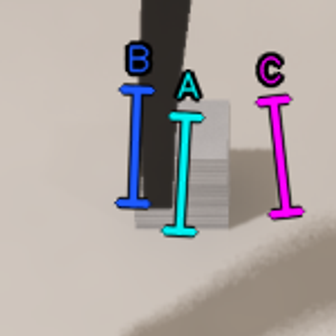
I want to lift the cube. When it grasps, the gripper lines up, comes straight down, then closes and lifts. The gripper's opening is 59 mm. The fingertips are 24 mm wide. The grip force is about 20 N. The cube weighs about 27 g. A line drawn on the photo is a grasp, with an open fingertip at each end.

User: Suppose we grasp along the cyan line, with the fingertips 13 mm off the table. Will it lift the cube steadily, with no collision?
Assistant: Yes
